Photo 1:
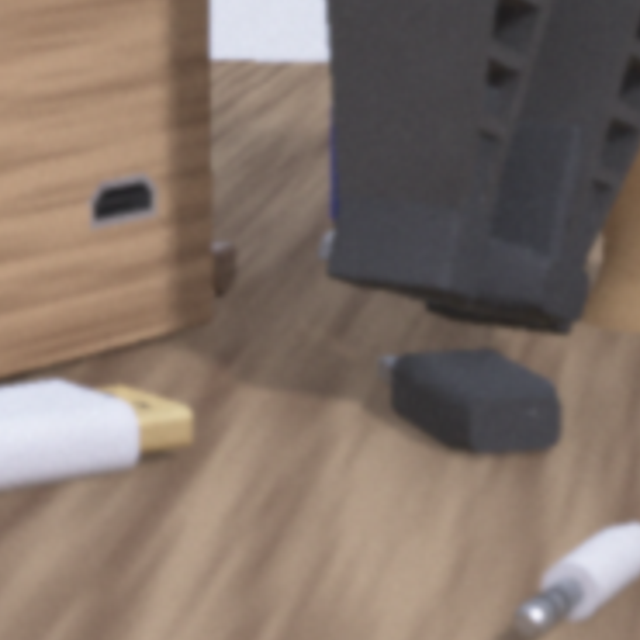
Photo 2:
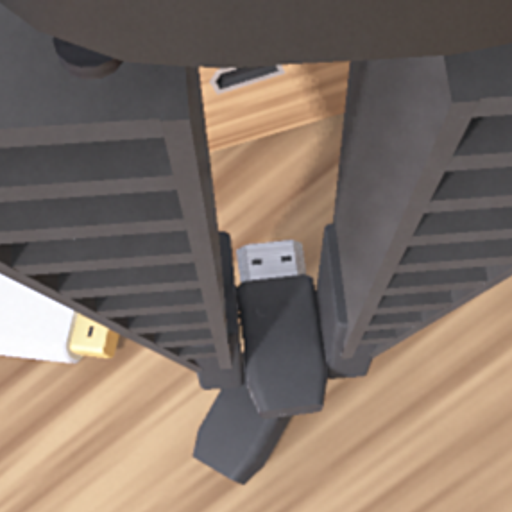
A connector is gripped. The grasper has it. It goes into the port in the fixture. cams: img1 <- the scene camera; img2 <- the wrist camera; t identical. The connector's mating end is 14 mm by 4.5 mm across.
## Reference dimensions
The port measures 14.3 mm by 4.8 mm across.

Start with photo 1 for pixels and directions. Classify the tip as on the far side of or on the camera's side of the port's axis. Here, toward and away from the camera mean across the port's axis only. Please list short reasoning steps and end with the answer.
Photo 1: tip at (344, 251), port at (123, 200)
Photo 2: tip at (269, 246), port at (245, 73)
Let g be the gap along the axis, d the offset away from photo 1's camera, and s the offset downward in photo 1
s ≈ 3.8 mm
In photo 1 it looks 32.7 mm out along the axis: 0.79 g + 0.62 d = 32.7
In photo 2 it looks 1.3 mm across the axis (right is positive): 1.0 d + 0.1 s = 1.3
Solving: g = 40.7 mm, d = 0.9 mm
So: far side
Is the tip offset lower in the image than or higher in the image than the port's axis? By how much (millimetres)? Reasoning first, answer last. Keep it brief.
Tip at (344, 251), port at (123, 200)
Gap along the axis ≈ 40.8 mm
Pushed straight in, it lands at (124, 225)
Its miss has a component of 24.8 px down in the image
Scale that way ≈ 6.55 px/mm
Offset = 24.8 / 6.55 = 3.8 mm
So: 3.8 mm lower
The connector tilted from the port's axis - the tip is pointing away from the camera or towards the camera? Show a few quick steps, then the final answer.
Tip at (344, 251)
30 mm back along its center line: (524, 283)
If it were straight, that would be at (523, 272)
The difference has a component of 3.3 px away from the camera
At about 3.76 px/mm, that's 3.3 / 3.76 = 0.9 mm
Its tail end leans asin(0.9 / 30) = 2° that way, so its tip points towards the camera
So: towards
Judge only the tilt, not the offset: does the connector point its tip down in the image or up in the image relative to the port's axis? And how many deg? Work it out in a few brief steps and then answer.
Tip at (344, 251)
30 mm back along its center line: (524, 283)
If it were straight, that would be at (523, 272)
The difference has a component of 11.3 px down in the image
At about 7.19 px/mm, that's 11.3 / 7.19 = 1.6 mm
Its tail end leans asin(1.6 / 30) = 3° that way, so its tip points up in the image
So: 3 degrees up
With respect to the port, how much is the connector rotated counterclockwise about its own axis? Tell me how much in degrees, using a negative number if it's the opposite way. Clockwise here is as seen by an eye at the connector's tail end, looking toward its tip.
-20
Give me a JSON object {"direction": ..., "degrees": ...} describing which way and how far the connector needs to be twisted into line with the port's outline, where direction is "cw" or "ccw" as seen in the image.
{"direction": "ccw", "degrees": 20}
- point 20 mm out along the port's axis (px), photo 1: (228, 211)
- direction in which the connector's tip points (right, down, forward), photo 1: [-0.77, -0.14, 0.62]
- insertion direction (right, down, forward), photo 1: [-0.76, -0.08, 0.64]
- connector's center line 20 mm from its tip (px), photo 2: (281, 334)
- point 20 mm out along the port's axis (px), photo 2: (253, 151)
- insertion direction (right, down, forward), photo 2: [-0.10, -0.96, 0.26]
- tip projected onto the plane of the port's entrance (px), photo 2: (252, 84)
